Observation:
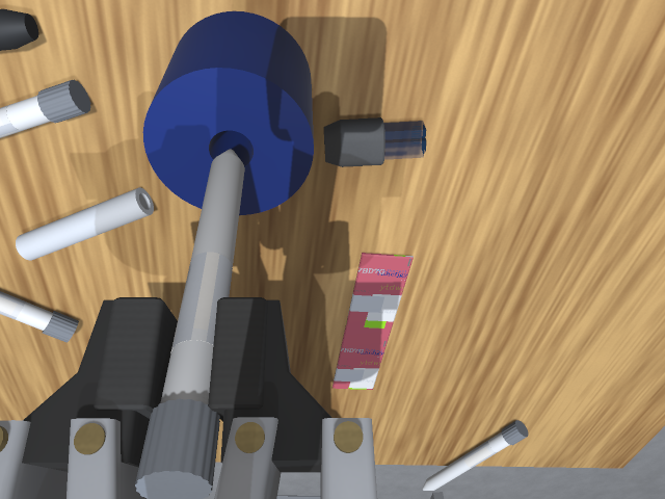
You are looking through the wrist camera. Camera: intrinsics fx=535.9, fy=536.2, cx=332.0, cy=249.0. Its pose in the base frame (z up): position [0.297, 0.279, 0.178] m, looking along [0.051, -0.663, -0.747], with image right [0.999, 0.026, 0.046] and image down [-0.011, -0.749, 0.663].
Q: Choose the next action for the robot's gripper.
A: It's lined up and straight, so guide it straight in.
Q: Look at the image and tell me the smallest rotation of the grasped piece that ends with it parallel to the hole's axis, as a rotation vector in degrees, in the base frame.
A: [0, 0, 0]
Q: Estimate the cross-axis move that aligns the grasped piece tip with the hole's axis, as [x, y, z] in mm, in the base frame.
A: [0.1, -0.1, 0.0]
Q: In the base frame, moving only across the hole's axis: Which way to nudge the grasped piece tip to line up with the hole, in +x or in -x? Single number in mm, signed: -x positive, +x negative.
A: -0.1
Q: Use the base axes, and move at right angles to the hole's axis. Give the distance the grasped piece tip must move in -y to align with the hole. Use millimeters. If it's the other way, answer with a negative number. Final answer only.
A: +0.1
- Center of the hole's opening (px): x=231, y=150
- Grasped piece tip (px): x=230, y=152
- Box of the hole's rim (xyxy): [208, 130, 253, 169]
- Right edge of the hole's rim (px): x=253, y=155
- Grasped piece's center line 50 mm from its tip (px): x=209, y=276
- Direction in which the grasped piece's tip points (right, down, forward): [-0.05, -0.66, 0.75]
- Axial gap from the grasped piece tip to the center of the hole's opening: 1.4 mm
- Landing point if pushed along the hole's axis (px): x=231, y=150
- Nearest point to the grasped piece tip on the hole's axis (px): x=230, y=152
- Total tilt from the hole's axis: 0°
